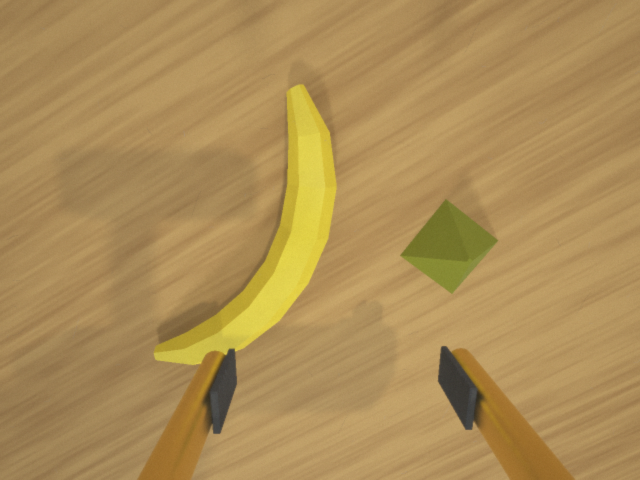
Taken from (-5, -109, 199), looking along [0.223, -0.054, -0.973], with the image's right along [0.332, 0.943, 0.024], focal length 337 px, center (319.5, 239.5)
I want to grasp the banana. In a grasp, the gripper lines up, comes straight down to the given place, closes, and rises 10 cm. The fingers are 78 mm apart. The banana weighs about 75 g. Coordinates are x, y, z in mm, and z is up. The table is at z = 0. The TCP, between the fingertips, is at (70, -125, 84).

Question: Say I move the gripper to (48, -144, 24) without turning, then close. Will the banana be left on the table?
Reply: Yes.

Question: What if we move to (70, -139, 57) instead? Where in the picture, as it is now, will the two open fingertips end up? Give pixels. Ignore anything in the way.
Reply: (222, 340) and (390, 338)

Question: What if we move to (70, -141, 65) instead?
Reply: (213, 351) and (390, 349)
